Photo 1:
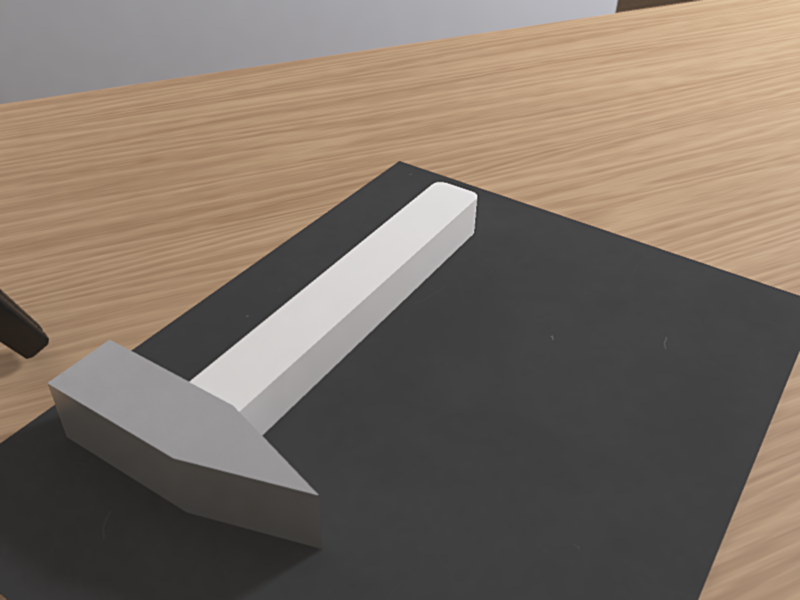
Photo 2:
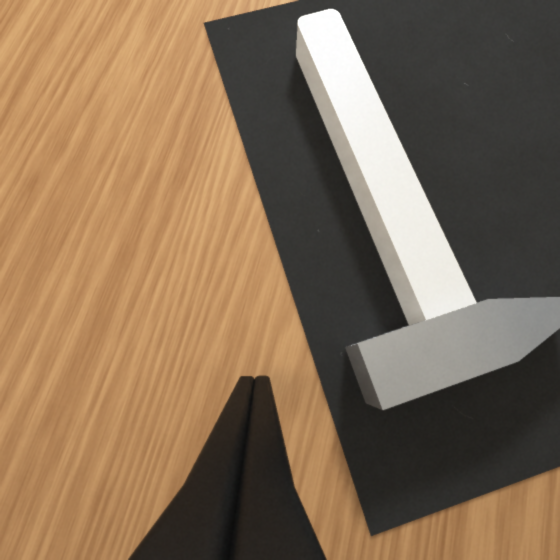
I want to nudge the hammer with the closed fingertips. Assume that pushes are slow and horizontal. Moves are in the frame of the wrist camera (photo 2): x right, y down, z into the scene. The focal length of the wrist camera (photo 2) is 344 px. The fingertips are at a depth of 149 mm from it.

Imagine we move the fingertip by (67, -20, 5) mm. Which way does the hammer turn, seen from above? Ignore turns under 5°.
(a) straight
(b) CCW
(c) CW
a
